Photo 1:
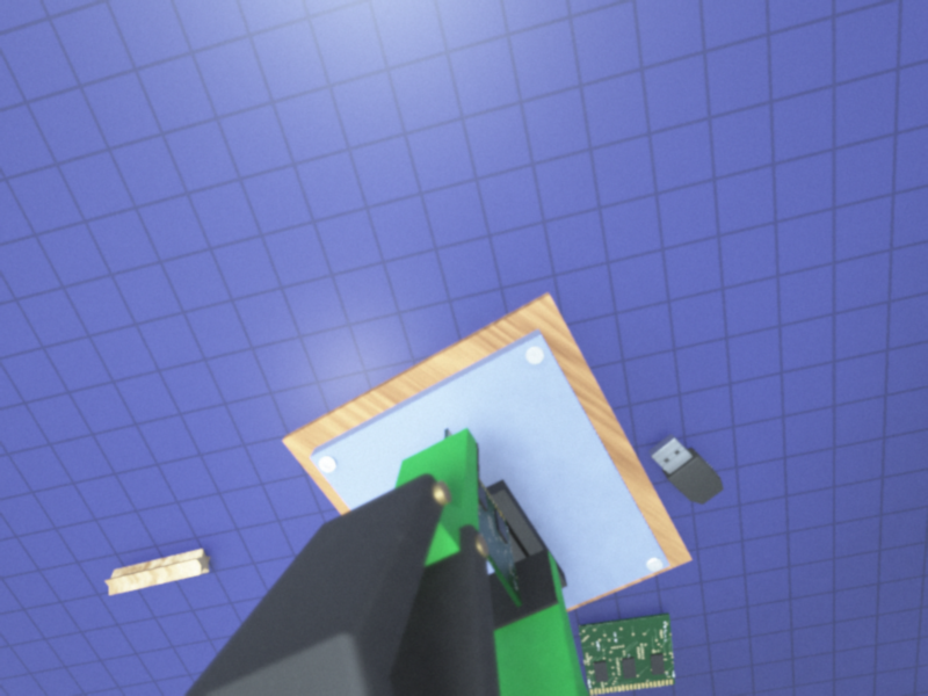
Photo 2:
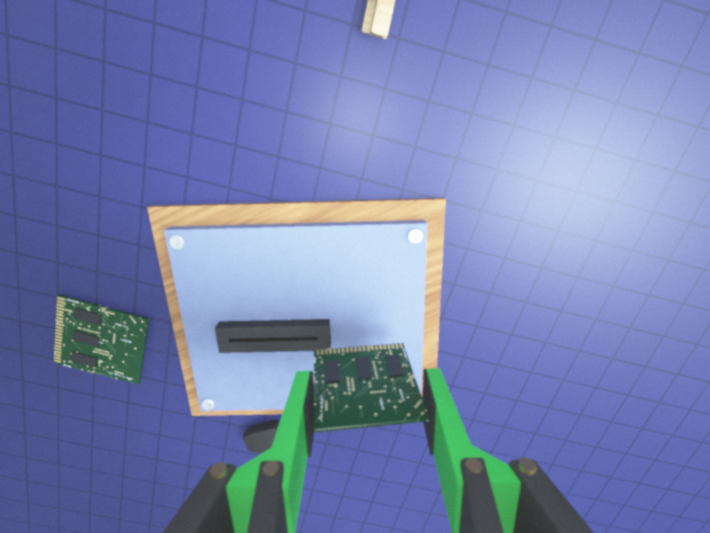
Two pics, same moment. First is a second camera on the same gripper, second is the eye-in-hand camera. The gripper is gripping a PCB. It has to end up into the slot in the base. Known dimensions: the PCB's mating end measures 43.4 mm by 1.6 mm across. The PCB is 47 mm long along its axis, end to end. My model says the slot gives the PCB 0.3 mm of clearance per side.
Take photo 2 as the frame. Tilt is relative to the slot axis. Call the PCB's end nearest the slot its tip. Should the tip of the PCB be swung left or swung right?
It should be swung right.

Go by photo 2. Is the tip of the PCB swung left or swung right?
It's swung left.

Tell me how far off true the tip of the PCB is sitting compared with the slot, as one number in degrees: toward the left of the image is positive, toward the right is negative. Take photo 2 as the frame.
7°

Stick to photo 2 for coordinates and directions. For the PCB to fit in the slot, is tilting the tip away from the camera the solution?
Yes

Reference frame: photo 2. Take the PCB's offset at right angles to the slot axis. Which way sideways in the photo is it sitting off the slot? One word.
right

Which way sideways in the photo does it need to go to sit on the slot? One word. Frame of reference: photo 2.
left

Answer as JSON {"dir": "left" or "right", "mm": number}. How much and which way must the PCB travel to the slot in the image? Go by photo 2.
{"dir": "left", "mm": 41.8}
